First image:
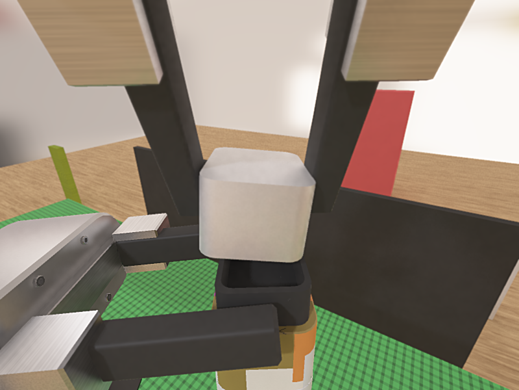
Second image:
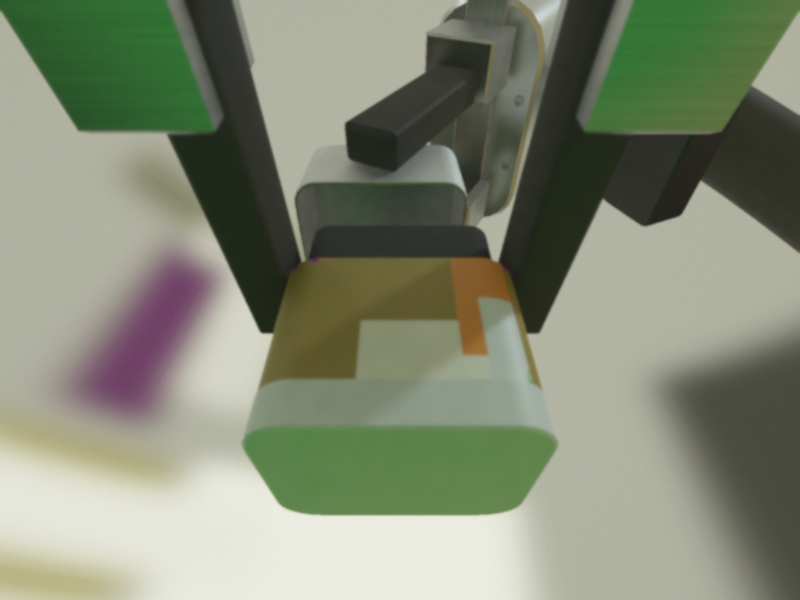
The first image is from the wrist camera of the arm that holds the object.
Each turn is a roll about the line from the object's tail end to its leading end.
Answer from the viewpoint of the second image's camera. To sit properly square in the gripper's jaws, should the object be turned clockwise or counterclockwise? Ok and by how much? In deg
0.0°
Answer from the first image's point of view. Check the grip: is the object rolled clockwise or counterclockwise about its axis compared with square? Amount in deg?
0.0°
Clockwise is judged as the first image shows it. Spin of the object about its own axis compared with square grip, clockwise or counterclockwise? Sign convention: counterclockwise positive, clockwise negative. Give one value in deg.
0.0
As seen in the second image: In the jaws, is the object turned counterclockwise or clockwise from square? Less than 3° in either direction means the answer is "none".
none
